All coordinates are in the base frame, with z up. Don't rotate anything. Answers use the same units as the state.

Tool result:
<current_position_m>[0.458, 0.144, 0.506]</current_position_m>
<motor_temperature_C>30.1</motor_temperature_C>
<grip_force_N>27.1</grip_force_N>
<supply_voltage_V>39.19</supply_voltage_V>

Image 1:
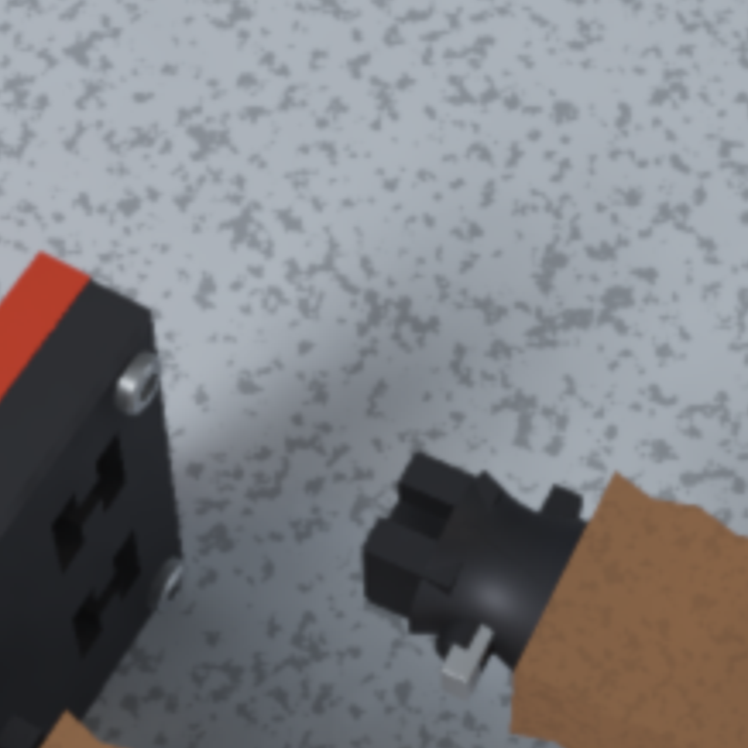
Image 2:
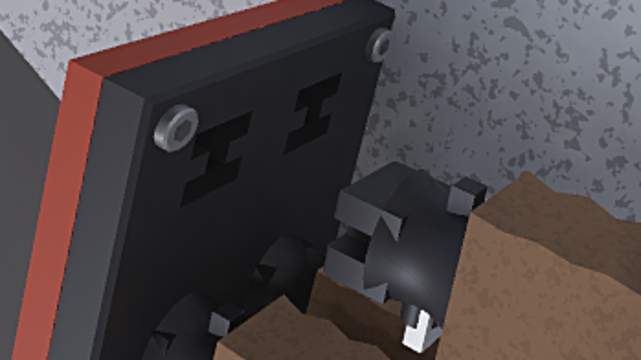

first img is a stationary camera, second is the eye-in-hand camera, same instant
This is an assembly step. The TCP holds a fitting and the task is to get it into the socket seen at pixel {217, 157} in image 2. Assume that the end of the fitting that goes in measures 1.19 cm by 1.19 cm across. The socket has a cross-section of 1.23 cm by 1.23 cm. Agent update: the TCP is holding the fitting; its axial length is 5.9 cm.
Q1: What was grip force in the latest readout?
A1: 27.1 N
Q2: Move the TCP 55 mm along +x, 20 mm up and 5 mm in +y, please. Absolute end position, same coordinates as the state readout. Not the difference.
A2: [0.513, 0.149, 0.526]
